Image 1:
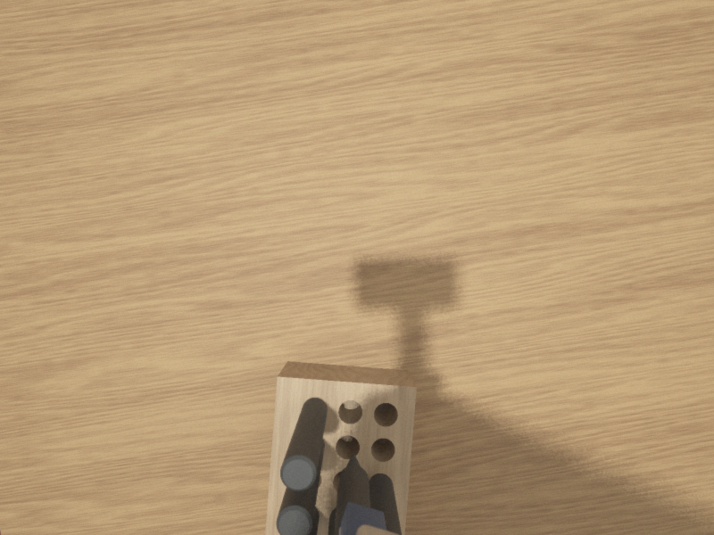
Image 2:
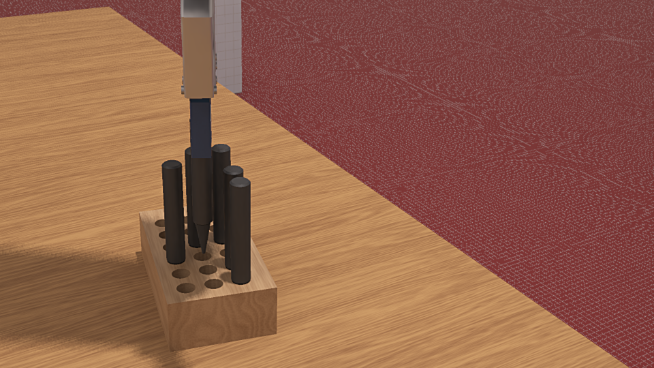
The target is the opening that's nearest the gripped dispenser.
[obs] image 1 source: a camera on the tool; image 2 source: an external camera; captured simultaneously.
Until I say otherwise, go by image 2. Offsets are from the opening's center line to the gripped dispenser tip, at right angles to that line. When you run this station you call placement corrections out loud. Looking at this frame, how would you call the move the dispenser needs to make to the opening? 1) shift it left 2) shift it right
2

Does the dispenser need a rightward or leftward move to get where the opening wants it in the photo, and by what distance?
Rightward, 2.2 mm

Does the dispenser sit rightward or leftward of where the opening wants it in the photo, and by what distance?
Leftward, 2.2 mm

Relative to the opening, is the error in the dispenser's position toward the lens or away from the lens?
Toward the lens

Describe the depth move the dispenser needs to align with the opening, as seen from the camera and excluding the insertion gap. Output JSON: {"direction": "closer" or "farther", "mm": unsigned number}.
{"direction": "farther", "mm": 1.9}
